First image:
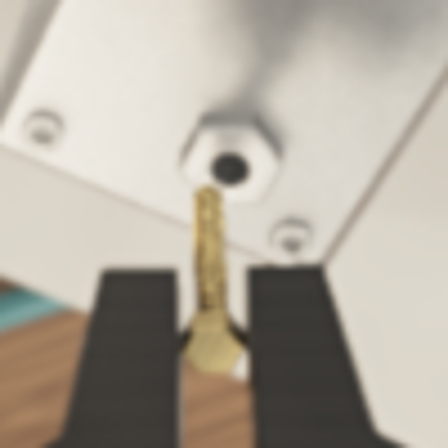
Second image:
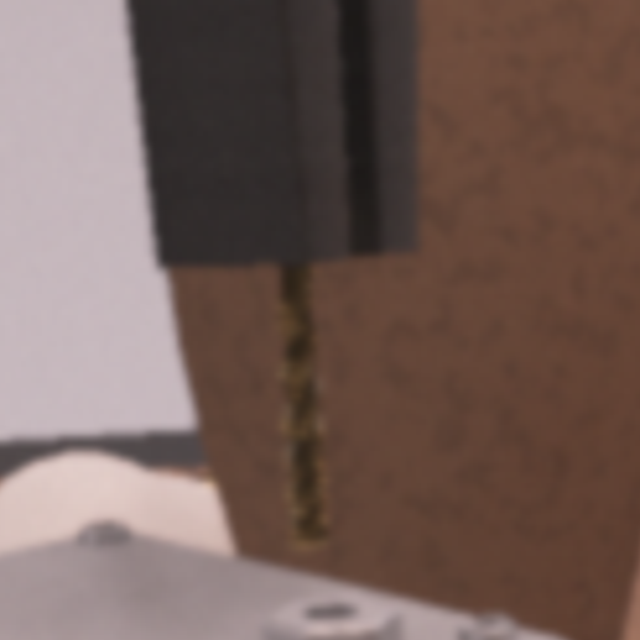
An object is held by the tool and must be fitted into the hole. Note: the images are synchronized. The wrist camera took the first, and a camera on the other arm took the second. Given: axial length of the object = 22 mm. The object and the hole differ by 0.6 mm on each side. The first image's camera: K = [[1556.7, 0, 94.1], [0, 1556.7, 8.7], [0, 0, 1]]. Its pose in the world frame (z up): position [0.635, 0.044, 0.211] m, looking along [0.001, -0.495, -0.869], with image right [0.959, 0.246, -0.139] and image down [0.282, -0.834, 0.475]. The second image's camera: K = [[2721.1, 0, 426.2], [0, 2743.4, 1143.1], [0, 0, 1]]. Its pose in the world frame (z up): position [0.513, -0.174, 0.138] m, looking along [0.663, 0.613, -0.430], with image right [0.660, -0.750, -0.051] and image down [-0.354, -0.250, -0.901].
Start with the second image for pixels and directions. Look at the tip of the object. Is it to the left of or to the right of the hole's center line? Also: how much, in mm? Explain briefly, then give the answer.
Tip at (309, 544), hole at (331, 611)
Gap along the axis ≈ 5.2 mm
Pushed straight in, it lands at (314, 617)
Its miss has a component of 16.8 px left
Scale that way ≈ 13.91 px/mm
Offset = 16.8 / 13.91 = 1.2 mm
So: left, 1.2 mm

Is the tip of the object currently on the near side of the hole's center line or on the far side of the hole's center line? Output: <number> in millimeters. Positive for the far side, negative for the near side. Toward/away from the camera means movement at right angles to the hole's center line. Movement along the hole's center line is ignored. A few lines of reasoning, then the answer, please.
The second image: tip at (309, 544), hole at (331, 611)
The first image: tip at (208, 196), hole at (230, 169)
Let g be the gap along the axis, d the offset away from the second image's camera, and s the offset to the right in the second image
s ≈ -1.2 mm
In the second image it looks 4.7 mm out along the axis: 0.97 g + 0.25 d = 4.7
In the first image it looks -1.7 mm across the axis (right is positive): 0.84 d + 0.54 s = -1.7
Solving: g = 5.2 mm, d = -1.3 mm
So: -1.3

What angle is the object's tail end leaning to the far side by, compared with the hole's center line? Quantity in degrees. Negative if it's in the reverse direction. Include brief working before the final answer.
If it were straight, the object would be seen about 77° from end-on
It's seen about 83° from end-on
Its tail end leans 83 - 77 = 6° to the far side, so its tip points to the near side
So: +6
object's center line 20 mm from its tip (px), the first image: (212, 333)
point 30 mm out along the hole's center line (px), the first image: (206, 385)
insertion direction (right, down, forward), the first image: [0.14, -0.47, 0.87]
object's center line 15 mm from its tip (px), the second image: (297, 322)
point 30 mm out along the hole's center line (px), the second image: (301, 169)
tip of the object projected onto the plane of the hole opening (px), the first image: (212, 164)
